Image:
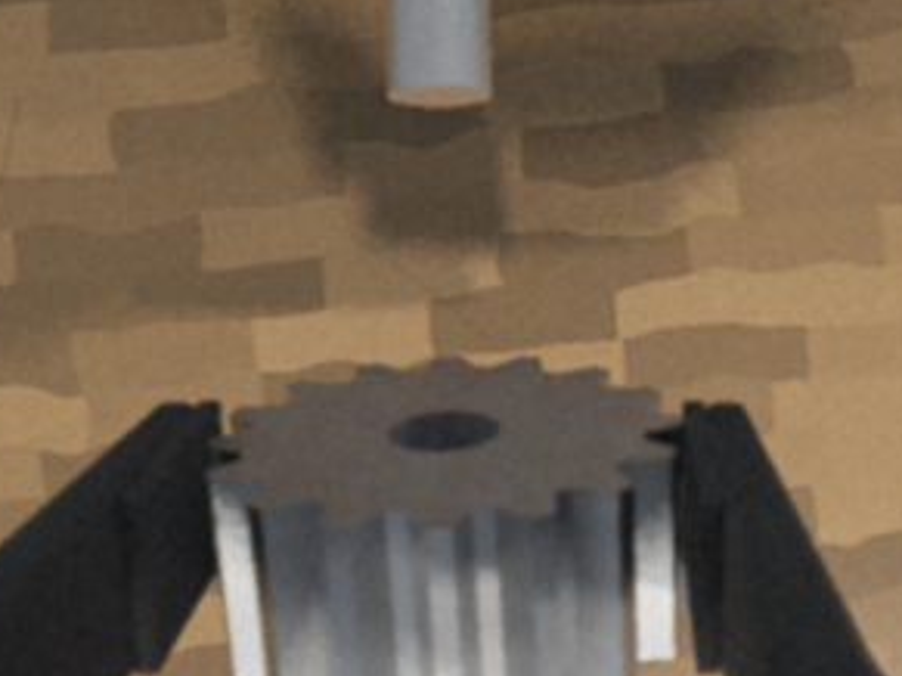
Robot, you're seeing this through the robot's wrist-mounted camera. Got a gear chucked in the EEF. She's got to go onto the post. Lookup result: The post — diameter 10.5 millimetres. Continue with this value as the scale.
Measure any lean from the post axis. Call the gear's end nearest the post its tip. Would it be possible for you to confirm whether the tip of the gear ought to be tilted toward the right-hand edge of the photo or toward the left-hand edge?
It ought to be tilted toward the right-hand edge.

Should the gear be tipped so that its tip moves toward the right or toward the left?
Its tip should move toward the right.

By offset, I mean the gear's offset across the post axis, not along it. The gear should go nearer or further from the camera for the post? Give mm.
Further, 8.5 mm.

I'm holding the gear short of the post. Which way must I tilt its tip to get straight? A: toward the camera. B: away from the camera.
B

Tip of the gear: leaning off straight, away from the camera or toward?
Toward

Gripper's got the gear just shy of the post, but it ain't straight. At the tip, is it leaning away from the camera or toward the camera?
Toward
